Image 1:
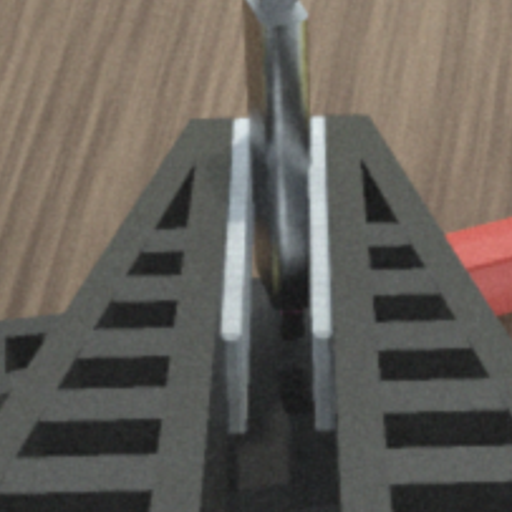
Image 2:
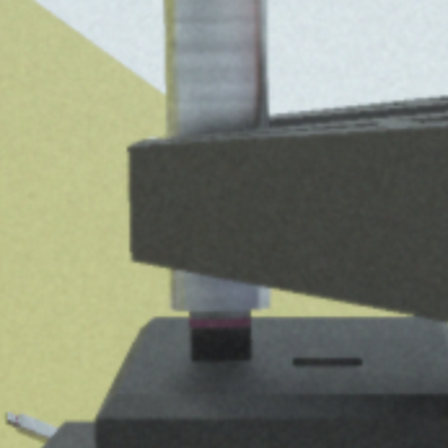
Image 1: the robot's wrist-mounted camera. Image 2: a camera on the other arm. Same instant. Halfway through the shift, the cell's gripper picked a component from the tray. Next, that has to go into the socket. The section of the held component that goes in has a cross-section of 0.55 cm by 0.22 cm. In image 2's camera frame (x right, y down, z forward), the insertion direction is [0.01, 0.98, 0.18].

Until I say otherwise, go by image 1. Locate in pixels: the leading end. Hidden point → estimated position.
(286, 322)

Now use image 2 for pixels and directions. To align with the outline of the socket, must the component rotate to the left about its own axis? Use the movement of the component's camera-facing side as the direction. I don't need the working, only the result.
Yes

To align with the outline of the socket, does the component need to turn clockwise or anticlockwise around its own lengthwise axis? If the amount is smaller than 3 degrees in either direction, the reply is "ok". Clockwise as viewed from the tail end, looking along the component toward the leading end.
Clockwise

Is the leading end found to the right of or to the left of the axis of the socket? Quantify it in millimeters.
9.5 mm left

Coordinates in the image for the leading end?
(221, 358)

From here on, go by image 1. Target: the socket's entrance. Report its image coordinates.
(295, 390)

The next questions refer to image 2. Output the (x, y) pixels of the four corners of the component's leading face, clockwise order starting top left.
(190, 356), (250, 354), (252, 360), (190, 362)

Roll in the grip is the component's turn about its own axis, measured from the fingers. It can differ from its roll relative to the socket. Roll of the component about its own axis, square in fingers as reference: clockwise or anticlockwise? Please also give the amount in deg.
16 degrees anticlockwise

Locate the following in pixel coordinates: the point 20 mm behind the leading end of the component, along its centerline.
(217, 137)

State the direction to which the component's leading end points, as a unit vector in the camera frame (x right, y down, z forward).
[0.01, 0.98, 0.18]

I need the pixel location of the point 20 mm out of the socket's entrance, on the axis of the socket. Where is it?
(326, 139)

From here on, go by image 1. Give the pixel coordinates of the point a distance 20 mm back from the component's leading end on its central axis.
(279, 149)

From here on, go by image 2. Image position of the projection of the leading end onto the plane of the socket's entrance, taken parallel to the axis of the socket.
(221, 359)

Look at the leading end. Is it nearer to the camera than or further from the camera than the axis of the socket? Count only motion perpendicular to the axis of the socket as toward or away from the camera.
Further

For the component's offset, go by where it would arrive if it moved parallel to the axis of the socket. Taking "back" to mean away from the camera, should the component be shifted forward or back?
forward

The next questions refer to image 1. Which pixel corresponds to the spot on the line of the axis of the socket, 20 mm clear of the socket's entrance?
(288, 209)

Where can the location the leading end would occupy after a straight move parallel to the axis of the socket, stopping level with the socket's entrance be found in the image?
(286, 323)

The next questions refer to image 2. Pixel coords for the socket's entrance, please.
(327, 362)
